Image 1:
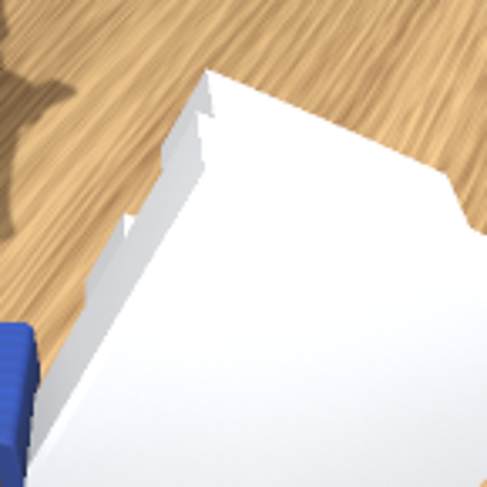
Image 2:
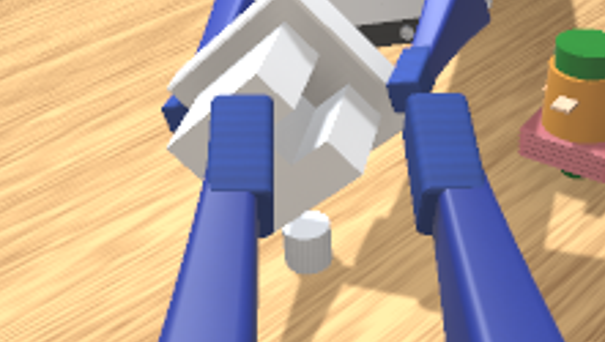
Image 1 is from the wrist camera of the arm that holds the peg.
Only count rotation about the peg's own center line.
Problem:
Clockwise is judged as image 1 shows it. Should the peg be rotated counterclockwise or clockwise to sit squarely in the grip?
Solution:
Counterclockwise
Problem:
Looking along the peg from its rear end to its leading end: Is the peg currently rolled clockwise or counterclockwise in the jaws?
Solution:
Clockwise
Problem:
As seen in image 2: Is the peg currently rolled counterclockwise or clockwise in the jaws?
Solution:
Counterclockwise
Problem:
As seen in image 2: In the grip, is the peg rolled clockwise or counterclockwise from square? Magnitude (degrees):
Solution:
Counterclockwise, 28°
